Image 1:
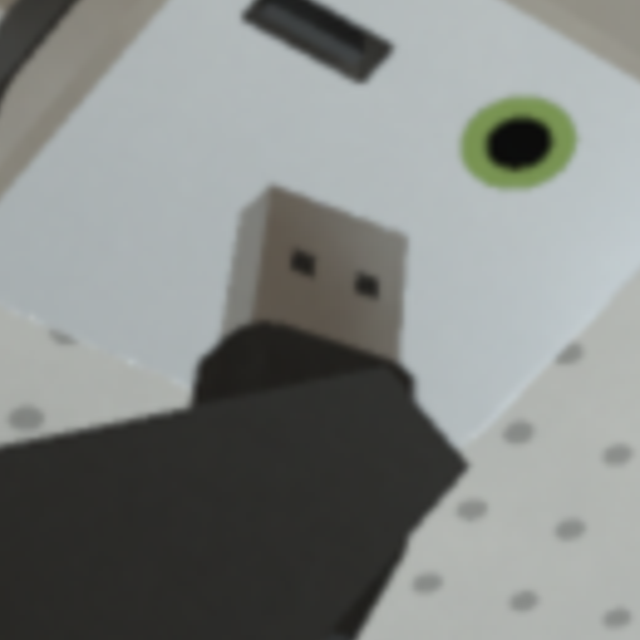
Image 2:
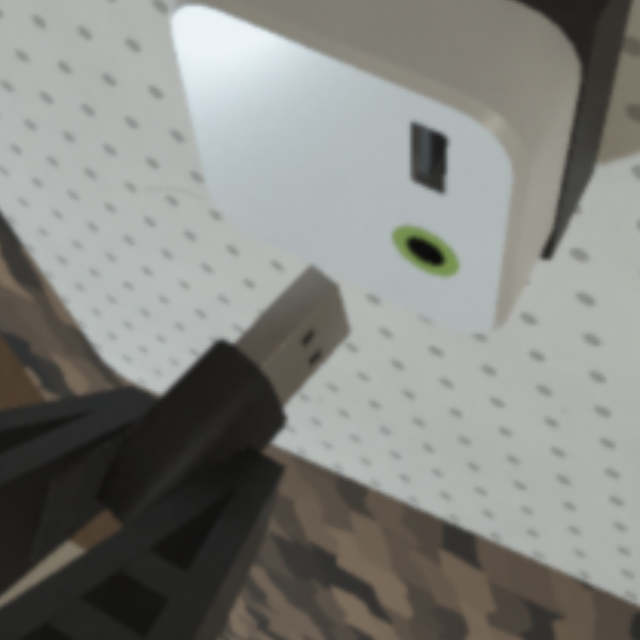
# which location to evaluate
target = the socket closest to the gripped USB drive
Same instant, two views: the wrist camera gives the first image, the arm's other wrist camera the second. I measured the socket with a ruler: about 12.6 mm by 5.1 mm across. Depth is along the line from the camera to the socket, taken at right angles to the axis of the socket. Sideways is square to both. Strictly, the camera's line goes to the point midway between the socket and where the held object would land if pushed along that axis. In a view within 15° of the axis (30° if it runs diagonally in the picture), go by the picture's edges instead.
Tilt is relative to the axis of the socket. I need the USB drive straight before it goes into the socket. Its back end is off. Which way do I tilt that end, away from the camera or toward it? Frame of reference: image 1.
Toward the camera.
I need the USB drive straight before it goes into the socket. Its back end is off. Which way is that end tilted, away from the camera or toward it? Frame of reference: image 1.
Away from the camera.
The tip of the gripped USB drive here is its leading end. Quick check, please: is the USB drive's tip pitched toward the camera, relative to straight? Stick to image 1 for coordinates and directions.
Yes
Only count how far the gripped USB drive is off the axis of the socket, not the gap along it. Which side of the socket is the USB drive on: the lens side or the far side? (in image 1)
the far side
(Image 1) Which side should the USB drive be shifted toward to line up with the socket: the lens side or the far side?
the lens side
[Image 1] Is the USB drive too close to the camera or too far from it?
Too far
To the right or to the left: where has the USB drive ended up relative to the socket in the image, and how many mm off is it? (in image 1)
To the right, 2 mm
